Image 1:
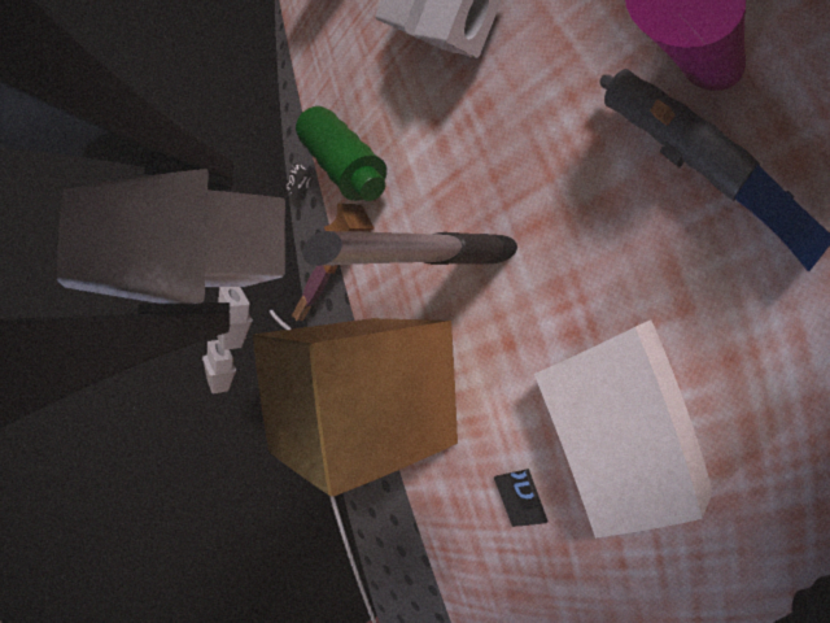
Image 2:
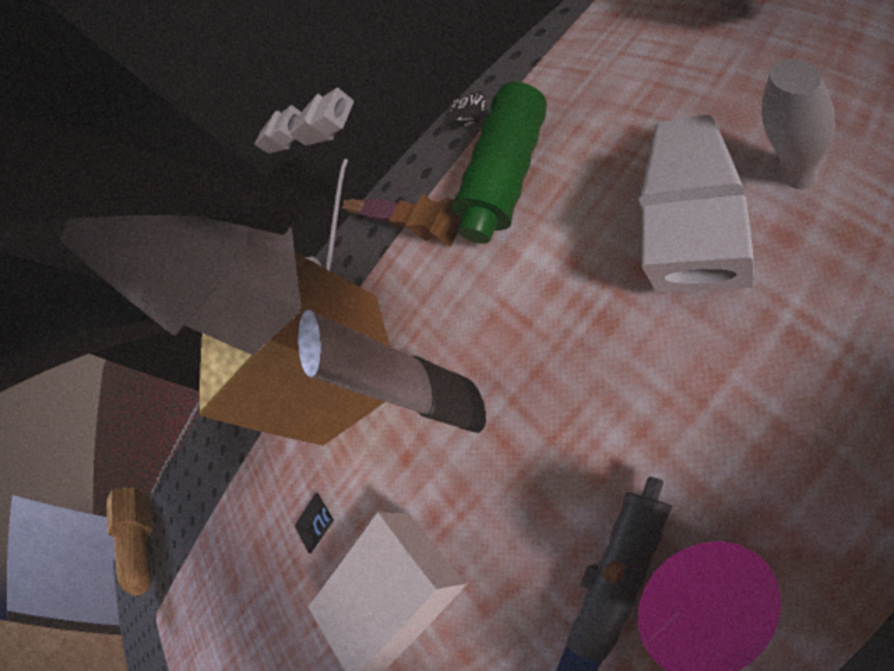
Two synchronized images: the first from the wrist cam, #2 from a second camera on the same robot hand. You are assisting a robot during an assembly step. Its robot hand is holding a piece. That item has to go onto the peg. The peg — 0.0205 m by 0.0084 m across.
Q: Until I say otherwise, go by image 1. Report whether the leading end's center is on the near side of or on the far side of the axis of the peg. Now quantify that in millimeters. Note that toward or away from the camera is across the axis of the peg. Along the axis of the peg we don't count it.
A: far side, 10.5 mm
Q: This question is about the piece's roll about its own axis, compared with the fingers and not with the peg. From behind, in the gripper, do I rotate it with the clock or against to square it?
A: with
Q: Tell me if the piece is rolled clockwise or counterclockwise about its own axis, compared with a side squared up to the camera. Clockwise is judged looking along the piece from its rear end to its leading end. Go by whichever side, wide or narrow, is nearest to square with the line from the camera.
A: counterclockwise
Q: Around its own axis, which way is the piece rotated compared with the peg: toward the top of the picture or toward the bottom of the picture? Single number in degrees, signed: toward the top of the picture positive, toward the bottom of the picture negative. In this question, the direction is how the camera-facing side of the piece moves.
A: 2
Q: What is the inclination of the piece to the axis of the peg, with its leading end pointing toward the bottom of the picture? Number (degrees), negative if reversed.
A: 4
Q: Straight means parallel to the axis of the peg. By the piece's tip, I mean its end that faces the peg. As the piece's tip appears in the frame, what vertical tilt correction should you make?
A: Tip tilted up
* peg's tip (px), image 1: (320, 248)
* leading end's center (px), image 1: (261, 246)
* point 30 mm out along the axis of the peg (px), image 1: (204, 252)
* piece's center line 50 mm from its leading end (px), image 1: (66, 241)
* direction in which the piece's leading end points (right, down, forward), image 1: [0.74, -0.03, 0.67]
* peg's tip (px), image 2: (308, 341)
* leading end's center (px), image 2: (272, 288)
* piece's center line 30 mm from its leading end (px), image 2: (168, 229)
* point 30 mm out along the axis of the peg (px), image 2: (201, 296)
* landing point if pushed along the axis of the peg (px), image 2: (309, 306)
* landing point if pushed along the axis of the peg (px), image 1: (301, 245)
